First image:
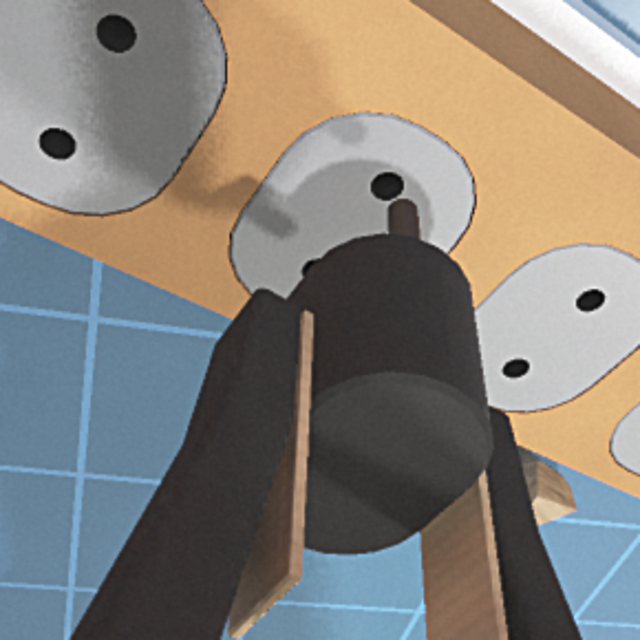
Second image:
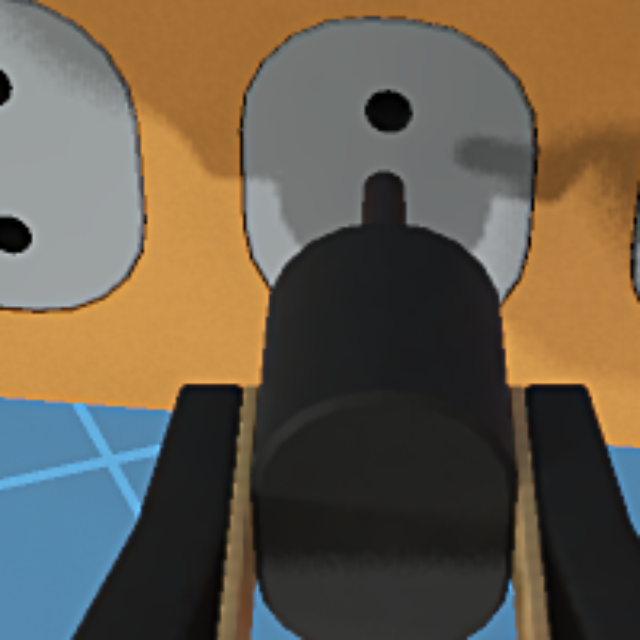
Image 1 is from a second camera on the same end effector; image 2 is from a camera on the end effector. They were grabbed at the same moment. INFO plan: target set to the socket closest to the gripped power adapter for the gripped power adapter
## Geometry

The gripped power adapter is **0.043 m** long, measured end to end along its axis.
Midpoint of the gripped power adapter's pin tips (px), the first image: [364, 256]
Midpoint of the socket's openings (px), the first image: [351, 230]
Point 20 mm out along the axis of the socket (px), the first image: [362, 316]
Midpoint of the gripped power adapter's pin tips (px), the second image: [383, 264]
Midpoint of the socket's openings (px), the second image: [386, 189]
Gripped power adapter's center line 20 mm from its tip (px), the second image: [383, 377]
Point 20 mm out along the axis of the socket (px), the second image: [366, 290]
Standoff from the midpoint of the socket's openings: 10 mm
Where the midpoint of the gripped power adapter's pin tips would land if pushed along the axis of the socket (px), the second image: [393, 213]
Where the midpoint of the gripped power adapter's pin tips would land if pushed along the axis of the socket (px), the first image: [358, 214]

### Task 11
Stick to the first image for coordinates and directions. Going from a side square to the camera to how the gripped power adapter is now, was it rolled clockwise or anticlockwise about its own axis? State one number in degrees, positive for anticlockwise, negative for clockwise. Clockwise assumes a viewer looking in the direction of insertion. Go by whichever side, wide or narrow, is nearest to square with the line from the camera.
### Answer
-35

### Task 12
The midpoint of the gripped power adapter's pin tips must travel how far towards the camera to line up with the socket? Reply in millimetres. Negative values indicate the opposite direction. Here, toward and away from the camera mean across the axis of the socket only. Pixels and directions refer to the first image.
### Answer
-3

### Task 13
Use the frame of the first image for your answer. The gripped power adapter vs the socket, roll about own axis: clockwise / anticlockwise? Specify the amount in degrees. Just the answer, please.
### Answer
Anticlockwise, 1°

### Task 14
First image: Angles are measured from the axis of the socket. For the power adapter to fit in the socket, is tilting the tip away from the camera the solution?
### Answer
No

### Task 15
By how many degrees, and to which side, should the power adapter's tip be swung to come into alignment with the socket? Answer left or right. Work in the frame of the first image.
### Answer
4 degrees, left
